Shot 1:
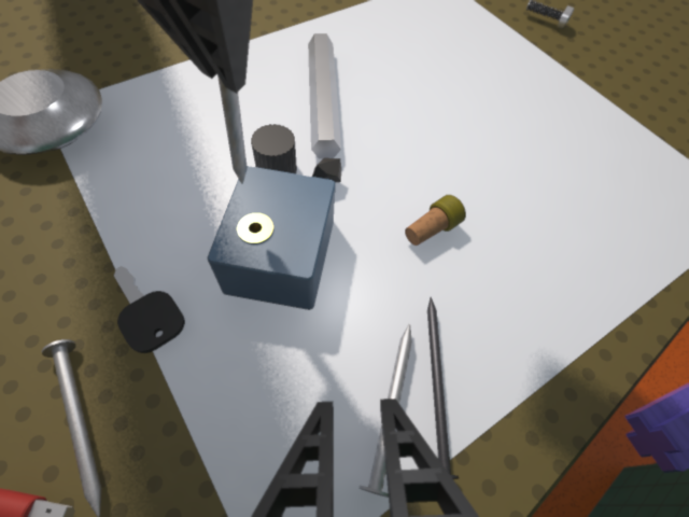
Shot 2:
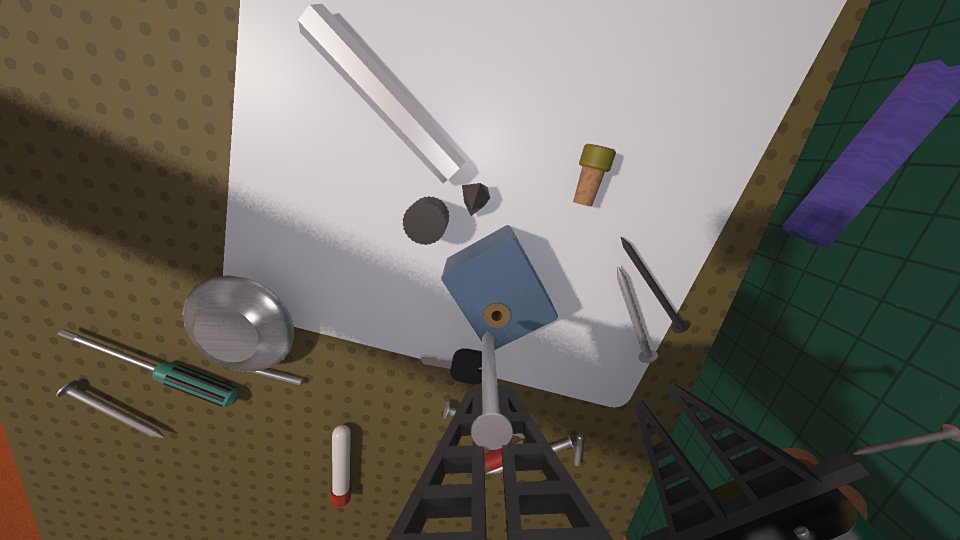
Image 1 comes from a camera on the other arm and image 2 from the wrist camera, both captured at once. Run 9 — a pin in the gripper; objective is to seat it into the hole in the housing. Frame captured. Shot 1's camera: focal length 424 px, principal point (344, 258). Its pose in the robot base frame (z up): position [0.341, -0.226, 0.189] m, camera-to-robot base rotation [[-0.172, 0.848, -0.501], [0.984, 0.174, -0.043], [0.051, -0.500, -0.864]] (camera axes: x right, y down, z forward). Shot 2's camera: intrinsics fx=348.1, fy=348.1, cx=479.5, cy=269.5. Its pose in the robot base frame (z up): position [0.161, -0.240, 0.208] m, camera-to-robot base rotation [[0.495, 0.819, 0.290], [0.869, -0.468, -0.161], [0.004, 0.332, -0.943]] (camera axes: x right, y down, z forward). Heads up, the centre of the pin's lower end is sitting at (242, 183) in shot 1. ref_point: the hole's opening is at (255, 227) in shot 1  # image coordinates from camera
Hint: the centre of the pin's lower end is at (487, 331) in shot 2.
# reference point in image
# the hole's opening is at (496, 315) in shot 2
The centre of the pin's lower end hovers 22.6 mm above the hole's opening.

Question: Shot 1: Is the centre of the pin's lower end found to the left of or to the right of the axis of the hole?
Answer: Left
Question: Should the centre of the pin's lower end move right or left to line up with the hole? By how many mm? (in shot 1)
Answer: Right, 1.0 mm
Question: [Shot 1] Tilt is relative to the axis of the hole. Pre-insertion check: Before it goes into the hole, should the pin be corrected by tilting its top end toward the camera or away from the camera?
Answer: Its top end should be tilted 3° toward the camera.
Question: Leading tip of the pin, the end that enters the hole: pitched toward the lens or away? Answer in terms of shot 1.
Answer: Toward the lens
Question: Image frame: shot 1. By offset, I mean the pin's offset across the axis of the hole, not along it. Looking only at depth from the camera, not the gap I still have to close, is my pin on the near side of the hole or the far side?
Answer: It's on the far side.
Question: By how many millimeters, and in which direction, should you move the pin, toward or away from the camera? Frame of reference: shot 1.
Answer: 6.3 mm toward the camera
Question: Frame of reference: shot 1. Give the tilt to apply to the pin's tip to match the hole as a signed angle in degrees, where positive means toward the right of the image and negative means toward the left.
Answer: +4°
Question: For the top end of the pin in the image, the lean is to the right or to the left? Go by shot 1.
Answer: right
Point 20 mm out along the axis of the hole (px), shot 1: (248, 199)
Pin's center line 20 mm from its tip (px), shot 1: (236, 144)
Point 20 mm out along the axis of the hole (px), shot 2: (498, 333)
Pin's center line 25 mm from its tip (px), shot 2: (488, 356)
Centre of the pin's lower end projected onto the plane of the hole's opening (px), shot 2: (486, 311)
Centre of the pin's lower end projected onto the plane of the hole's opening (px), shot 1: (250, 216)
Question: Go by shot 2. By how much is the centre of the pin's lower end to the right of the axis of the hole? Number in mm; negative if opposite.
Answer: -5.6
